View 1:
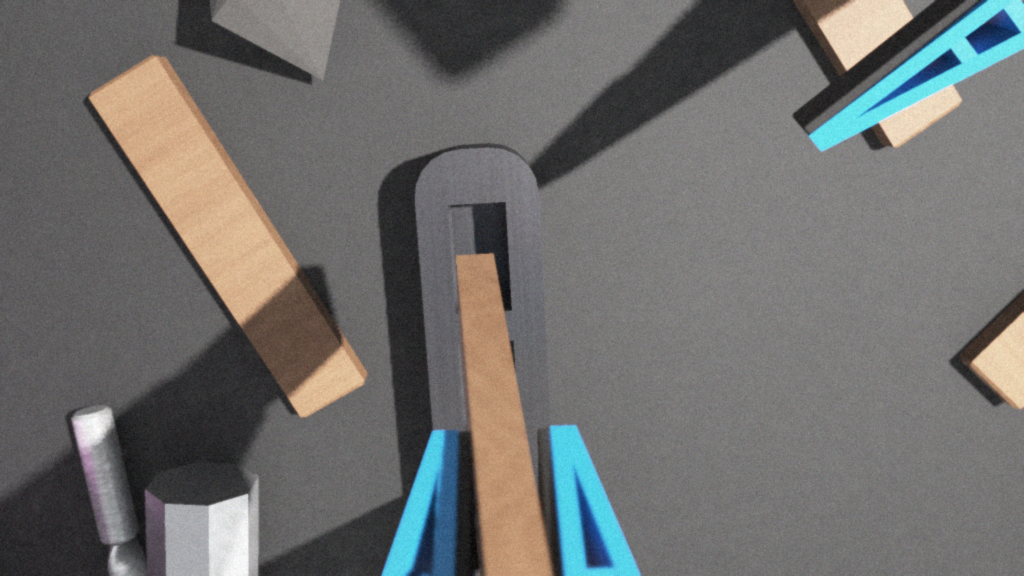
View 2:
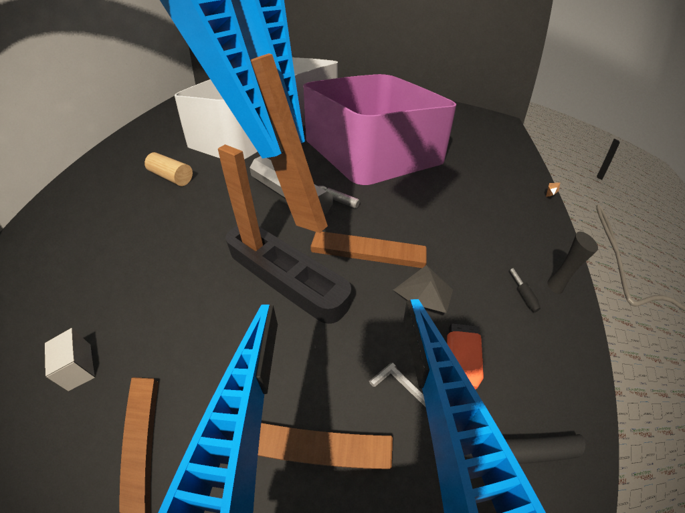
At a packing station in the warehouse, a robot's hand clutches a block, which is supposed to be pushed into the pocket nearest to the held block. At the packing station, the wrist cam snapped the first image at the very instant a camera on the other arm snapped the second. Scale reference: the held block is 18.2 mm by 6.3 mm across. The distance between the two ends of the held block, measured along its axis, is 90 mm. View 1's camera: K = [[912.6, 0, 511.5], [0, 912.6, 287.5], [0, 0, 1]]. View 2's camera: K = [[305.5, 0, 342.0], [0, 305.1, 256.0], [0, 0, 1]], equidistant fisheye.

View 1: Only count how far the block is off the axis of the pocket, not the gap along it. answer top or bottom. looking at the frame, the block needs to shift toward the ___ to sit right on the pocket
bottom

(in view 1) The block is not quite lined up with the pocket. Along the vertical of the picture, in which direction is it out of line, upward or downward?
Upward

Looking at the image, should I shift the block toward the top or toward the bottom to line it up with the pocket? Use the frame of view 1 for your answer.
Shift it toward the bottom of the image.

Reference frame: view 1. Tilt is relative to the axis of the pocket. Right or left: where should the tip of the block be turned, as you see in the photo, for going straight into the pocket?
right

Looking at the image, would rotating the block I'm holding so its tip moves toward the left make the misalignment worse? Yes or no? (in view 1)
Yes

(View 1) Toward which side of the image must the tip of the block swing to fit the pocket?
Right

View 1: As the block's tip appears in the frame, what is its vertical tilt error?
Tip tilted up
